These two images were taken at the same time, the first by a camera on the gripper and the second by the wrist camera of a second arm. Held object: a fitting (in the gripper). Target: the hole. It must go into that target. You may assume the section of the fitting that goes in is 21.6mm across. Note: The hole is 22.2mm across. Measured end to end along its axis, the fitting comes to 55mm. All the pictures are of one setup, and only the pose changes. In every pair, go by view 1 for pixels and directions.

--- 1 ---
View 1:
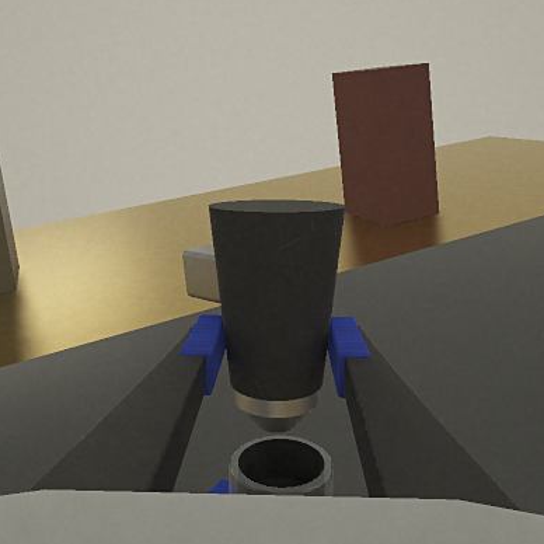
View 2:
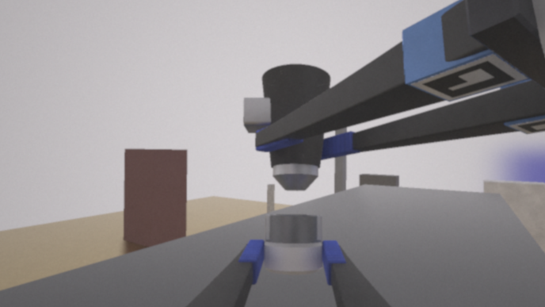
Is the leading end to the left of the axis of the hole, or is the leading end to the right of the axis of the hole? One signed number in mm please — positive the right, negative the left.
-1.3
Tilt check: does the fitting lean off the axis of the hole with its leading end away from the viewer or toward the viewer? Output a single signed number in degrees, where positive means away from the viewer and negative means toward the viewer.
0
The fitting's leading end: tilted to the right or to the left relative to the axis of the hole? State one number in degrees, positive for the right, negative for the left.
0
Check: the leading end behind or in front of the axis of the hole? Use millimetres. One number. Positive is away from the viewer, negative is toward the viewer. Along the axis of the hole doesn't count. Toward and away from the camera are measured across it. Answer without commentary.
-2.9
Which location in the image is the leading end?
(276, 422)

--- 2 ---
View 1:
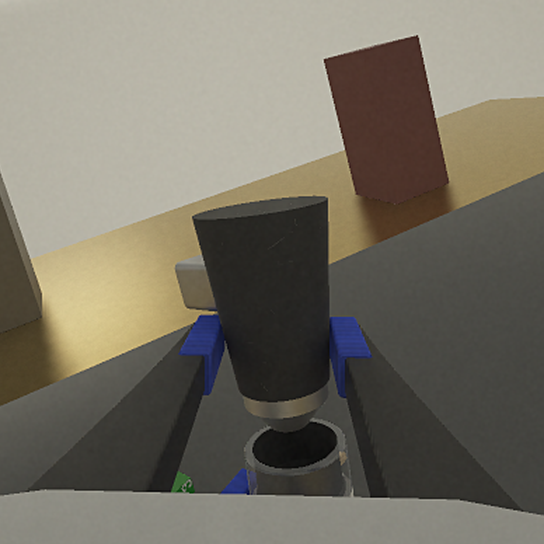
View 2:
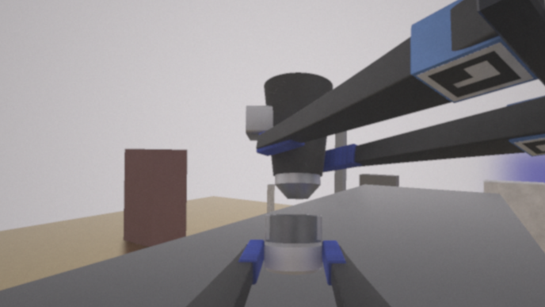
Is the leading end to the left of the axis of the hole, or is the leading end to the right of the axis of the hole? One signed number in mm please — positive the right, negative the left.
-0.5
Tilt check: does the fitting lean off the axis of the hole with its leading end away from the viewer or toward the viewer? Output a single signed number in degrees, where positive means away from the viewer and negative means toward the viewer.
0
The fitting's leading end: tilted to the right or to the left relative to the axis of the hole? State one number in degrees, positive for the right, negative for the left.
0
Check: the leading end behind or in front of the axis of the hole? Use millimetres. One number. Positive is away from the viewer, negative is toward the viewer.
-3.4
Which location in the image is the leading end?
(289, 421)

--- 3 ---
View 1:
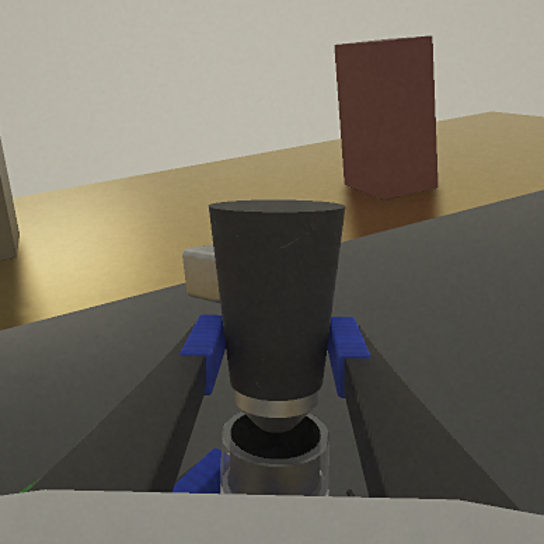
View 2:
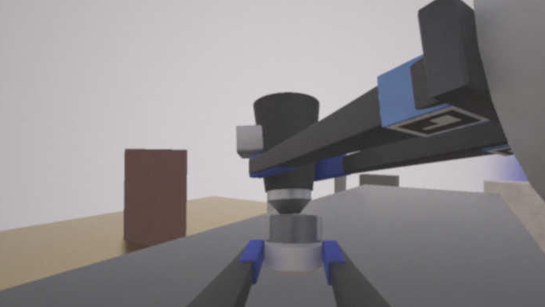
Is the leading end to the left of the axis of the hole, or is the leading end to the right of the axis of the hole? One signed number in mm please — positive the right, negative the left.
0.1
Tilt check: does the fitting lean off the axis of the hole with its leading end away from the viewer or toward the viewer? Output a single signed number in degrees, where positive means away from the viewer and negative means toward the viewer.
-3
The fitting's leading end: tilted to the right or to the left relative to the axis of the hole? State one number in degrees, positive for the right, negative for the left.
1
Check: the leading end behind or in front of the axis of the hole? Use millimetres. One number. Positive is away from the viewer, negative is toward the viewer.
3.3
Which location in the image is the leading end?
(276, 422)

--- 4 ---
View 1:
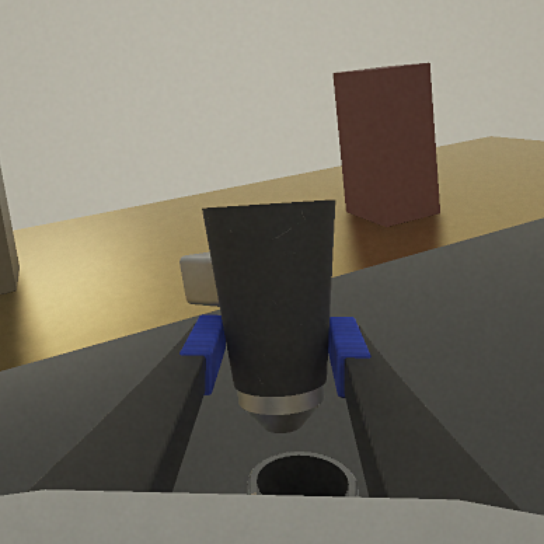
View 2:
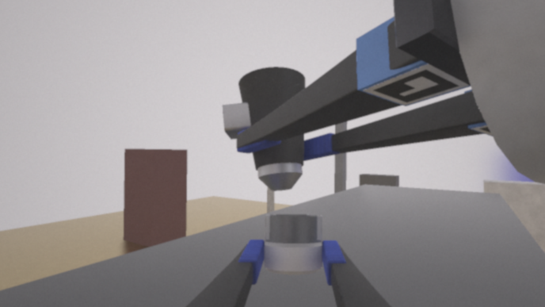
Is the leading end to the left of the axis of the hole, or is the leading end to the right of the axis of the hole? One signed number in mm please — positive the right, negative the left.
-4.8
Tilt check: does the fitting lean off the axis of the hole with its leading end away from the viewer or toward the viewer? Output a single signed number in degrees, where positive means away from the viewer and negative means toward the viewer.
-5
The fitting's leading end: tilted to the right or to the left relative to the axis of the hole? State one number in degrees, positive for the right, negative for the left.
4
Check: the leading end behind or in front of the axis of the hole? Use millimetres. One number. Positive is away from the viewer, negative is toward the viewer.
3.2
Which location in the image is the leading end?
(283, 424)

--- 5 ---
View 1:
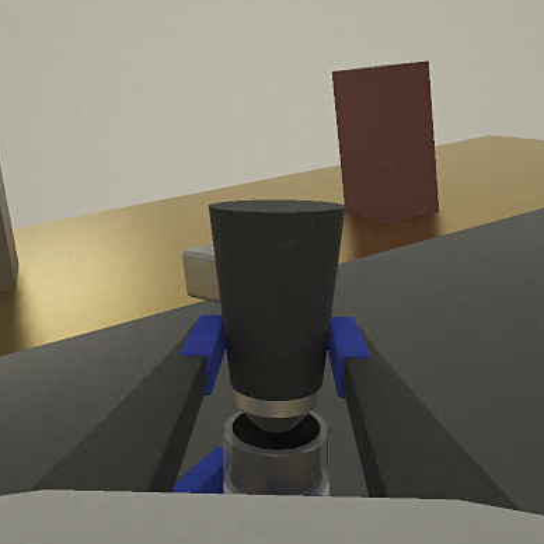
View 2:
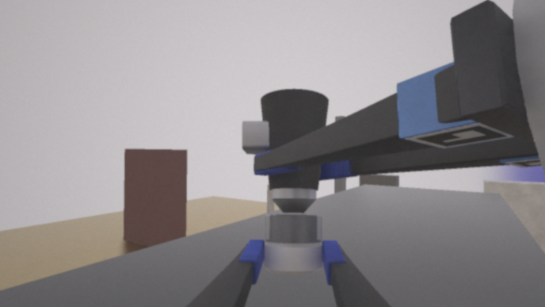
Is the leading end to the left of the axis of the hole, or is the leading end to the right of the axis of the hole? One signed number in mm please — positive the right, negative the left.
0.0
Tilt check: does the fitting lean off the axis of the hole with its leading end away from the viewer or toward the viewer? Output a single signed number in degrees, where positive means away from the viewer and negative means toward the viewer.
0
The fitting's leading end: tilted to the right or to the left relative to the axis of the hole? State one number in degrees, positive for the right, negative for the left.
0
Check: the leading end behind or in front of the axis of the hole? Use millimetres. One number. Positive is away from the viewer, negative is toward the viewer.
0.0
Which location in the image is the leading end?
(276, 422)

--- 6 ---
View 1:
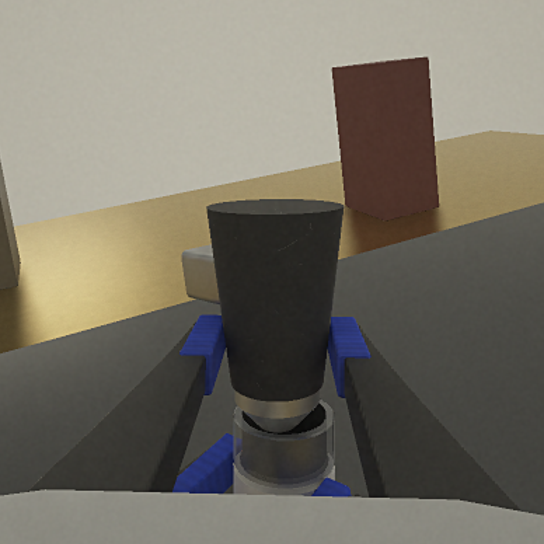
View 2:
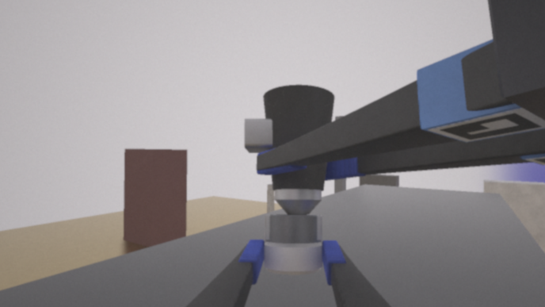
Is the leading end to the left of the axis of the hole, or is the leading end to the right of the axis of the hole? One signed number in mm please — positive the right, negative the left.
-1.7
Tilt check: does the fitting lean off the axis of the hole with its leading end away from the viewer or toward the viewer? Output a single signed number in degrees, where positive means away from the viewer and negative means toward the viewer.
1
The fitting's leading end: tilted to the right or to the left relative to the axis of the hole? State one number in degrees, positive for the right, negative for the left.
1
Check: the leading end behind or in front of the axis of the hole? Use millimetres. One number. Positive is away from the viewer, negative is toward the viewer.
-5.6
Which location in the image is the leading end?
(277, 422)
